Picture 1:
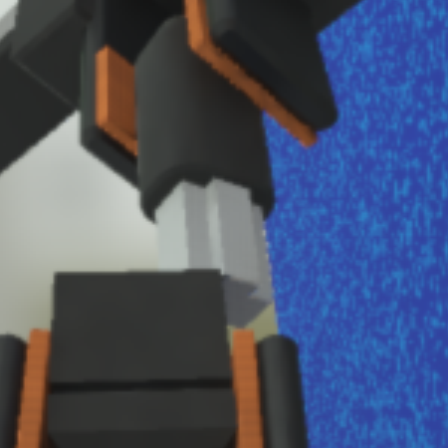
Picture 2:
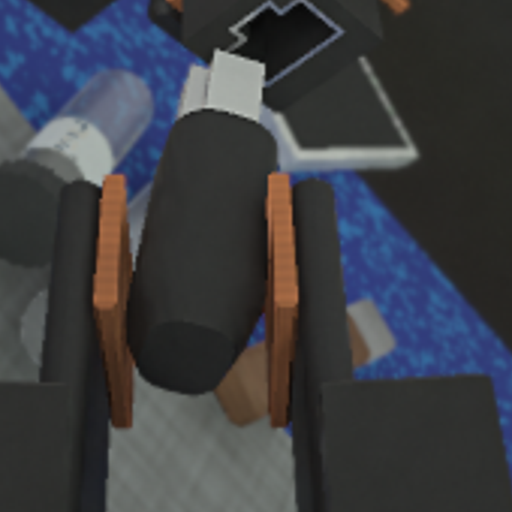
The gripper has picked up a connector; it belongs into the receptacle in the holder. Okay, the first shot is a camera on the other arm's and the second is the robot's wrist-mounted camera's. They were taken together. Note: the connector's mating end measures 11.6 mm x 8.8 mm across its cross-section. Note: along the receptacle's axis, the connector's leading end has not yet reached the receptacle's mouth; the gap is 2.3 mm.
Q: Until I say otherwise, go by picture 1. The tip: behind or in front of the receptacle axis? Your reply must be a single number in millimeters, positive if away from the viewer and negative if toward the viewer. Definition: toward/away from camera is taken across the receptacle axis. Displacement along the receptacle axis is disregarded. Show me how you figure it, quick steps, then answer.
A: Picture 1: tip at (217, 305), receptacle at (138, 326)
Picture 2: tip at (227, 90), receptacle at (283, 42)
Let g be the gap along the axis, d the offset away from picture 1's camera, and s the offset to the right in picture 1
s ≈ 9.4 mm
In picture 1 it looks 2.1 mm out along the axis: 0.73 g - 0.68 d + 0.03 s = 2.1
In picture 2 it looks 5.6 mm out along the axis: 0.65 g + 0.62 d + 0.44 s = 5.6
Solving: g = 2.4 mm, d = -0.1 mm
Answer: -0.1
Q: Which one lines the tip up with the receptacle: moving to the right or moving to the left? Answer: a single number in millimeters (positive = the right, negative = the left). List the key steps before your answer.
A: Tip at (217, 305), receptacle at (138, 326)
Gap along the axis ≈ 2.3 mm
Pushed straight in, it lands at (219, 320)
Its miss has a component of 81.1 px to the right
Scale that way ≈ 8.61 px/mm
Offset = 81.1 / 8.61 = 9.4 mm
Answer: -9.4
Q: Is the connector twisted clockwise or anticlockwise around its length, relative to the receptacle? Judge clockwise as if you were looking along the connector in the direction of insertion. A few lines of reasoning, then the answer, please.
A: Across its tip, its midline runs from (175, 293) to (258, 317)
Matched to the receptacle, that would run from (168, 307) to (266, 303)
So it's rolled about 29° anticlockwise
Answer: anticlockwise
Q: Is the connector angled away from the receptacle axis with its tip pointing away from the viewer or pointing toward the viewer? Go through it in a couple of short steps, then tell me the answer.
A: Tip at (217, 305)
30 mm back along its center line: (200, 122)
If it were straight, that would be at (201, 148)
The difference has a component of 28.5 px toward the viewer
At about 5.81 px/mm, that's 28.5 / 5.81 = 4.9 mm
Its rear end leans asin(4.9 / 30) = 9° that way, so its tip points away from the viewer
Answer: away
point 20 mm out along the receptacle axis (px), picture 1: (134, 213)
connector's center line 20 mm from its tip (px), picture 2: (211, 190)
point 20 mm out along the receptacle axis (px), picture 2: (292, 155)
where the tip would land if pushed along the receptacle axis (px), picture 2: (227, 78)
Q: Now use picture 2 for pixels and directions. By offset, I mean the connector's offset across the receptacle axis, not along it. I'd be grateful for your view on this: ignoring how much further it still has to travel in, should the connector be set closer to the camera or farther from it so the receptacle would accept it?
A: closer
